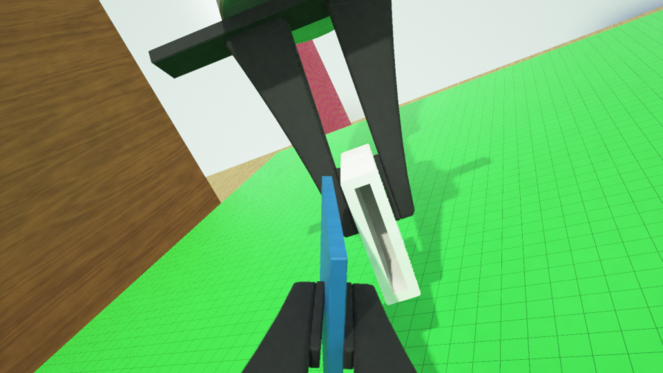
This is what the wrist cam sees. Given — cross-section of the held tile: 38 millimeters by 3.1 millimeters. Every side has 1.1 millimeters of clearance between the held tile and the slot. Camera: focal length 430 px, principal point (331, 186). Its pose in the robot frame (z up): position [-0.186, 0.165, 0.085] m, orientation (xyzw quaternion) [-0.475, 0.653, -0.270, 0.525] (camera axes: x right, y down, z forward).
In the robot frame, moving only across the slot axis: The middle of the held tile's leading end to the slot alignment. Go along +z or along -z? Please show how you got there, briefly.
Move right ≈ 18.4 mm, along [-0.02, -0.93, -0.36]
Move to the far side ≈ 4.6 mm, along [-0.05, 0.36, -0.93]
z: 18.4 × -0.36 + 4.6 × -0.93 = -10.9 mm
Final answer: -z
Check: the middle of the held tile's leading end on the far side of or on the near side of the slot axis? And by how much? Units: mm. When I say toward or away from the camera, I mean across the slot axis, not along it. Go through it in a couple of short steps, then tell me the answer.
Tip at (325, 232), slot at (382, 240)
Gap along the axis ≈ 0.8 mm
Pushed straight in, it lands at (325, 231)
Its miss has a component of 12.9 px to the near side
Scale that way ≈ 2.81 px/mm
Offset = 12.9 / 2.81 = 4.6 mm
Final answer: Near side, 4.6 mm
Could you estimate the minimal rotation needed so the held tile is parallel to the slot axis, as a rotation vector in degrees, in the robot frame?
[0, 0, -4]
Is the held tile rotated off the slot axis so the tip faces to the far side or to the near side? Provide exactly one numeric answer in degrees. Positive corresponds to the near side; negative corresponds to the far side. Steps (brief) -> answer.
If it were straight, the held tile would be seen about 23° from end-on
It's seen about 22° from end-on
Its rear end leans 23 - 22 = 1° to the near side, so its tip points to the far side
Final answer: -1
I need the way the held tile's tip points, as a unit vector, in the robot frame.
[1.00, 0.07, -0.04]
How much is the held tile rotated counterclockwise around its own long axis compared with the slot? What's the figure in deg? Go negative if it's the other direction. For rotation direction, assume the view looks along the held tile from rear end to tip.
-22
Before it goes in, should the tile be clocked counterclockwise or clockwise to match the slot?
counterclockwise
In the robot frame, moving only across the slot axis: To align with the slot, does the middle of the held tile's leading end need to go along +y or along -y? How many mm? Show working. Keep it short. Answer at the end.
Move right ≈ 18.4 mm, along [-0.02, -0.93, -0.36]
Move to the far side ≈ 4.6 mm, along [-0.05, 0.36, -0.93]
y: 18.4 × -0.93 + 4.6 × 0.36 = -15.5 mm
Final answer: -y, 15.5 mm
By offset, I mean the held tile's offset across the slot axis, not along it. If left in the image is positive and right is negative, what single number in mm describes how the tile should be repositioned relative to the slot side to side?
-18.4 mm
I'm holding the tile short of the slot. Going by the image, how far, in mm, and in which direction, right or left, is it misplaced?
18.4 mm, left
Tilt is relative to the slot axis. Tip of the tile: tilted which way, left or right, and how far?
4° to the left
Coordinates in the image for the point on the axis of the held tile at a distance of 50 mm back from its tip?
(333, 318)
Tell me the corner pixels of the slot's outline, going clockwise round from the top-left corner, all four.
(354, 188), (369, 183), (408, 289), (393, 294)
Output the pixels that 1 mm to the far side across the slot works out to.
2.8
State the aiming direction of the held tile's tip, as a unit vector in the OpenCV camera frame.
[-0.05, -0.27, 0.96]
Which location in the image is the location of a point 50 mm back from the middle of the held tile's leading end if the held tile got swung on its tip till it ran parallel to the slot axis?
(316, 324)
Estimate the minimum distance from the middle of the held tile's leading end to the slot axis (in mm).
18.9 mm
